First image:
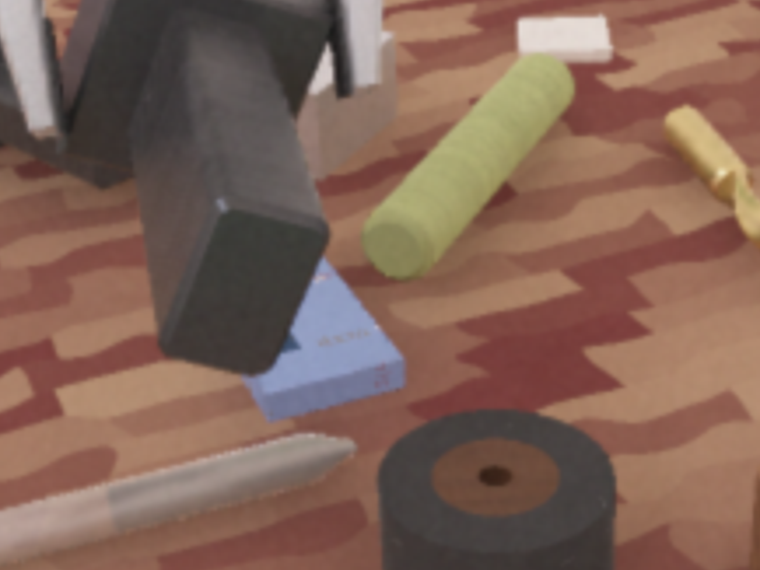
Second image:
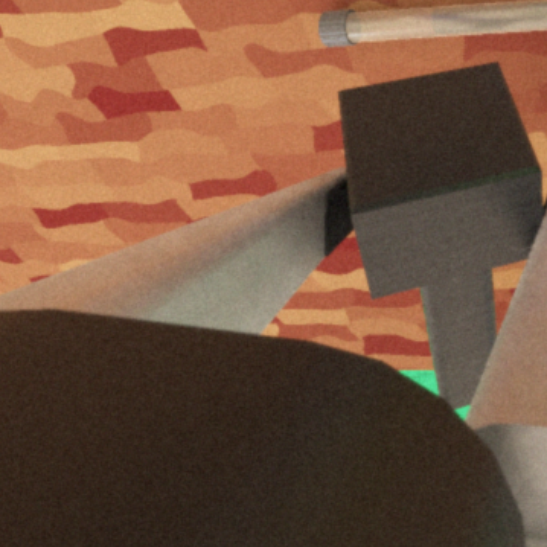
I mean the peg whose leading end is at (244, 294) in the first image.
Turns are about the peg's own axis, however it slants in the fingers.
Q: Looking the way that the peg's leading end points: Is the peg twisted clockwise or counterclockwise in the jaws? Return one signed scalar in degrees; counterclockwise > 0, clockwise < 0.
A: 25
